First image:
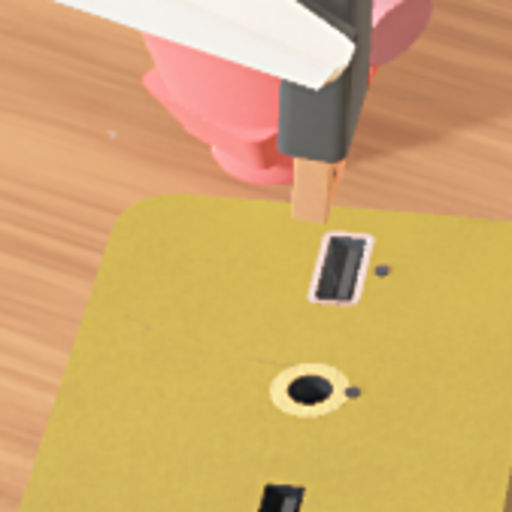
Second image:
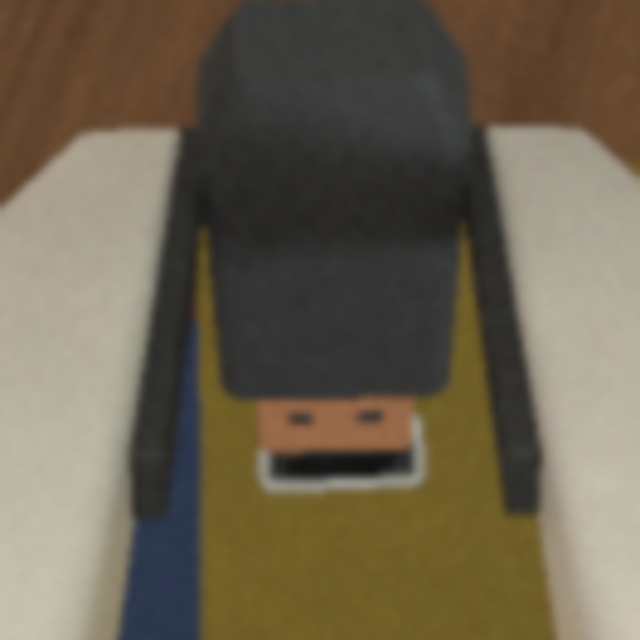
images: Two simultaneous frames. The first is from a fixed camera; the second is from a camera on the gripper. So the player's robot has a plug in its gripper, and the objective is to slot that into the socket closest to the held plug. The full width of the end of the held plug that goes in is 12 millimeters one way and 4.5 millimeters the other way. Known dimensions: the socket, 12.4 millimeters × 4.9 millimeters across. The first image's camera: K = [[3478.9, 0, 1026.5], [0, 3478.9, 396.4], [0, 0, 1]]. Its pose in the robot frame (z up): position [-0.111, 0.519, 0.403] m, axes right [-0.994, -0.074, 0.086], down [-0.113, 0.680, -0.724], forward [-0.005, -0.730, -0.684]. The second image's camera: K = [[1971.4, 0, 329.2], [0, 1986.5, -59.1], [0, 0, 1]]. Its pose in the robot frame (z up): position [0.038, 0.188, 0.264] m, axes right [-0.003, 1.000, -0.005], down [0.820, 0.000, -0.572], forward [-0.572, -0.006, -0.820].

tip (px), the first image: [318, 191]
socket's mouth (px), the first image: [341, 268]
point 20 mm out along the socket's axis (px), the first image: [333, 148]
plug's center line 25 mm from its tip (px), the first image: [327, 37]
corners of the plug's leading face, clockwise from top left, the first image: [310, 158], [345, 164], [327, 225], [291, 219]
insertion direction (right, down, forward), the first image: [-0.09, 0.72, 0.68]
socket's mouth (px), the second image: [341, 451]
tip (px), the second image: [334, 425]
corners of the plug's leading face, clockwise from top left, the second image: [259, 400], [408, 397], [411, 449], [259, 453]
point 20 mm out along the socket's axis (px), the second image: [341, 357]
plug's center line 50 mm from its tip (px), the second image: [332, 40]
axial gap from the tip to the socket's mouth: 12.1 mm
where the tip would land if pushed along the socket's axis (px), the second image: [335, 478]
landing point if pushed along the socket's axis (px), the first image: [323, 263]
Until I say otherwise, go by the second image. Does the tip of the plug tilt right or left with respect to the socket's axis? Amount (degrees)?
left, 0.1°
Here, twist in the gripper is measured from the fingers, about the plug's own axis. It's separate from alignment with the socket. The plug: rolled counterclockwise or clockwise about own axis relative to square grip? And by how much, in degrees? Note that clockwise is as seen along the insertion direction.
counterclockwise, 0.8°
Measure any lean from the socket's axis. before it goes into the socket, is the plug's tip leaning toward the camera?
yes
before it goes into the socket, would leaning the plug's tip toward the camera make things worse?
yes
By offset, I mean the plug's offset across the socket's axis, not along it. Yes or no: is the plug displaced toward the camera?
Yes
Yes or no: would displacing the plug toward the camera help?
No
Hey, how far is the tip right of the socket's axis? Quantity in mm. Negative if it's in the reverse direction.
-0.5
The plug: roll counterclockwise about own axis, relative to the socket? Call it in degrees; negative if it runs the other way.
-1.4
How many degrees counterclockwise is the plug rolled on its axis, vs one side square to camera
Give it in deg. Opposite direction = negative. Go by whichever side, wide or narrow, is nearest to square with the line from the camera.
+1.0
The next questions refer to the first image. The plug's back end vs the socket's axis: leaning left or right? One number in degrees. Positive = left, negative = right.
-5.3
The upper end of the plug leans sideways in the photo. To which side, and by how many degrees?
Right, 5.3°
